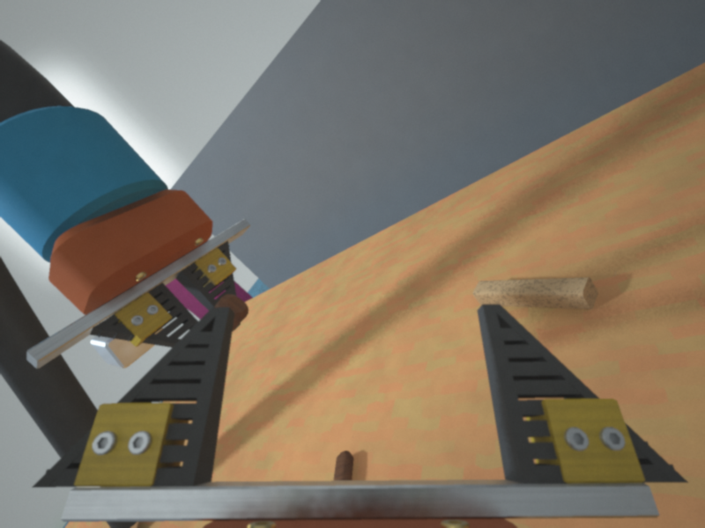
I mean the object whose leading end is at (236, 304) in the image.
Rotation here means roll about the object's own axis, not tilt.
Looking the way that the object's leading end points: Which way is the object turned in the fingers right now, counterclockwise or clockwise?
clockwise
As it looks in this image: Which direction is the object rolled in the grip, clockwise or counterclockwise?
counterclockwise
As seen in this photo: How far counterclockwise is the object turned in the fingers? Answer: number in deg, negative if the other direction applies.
9
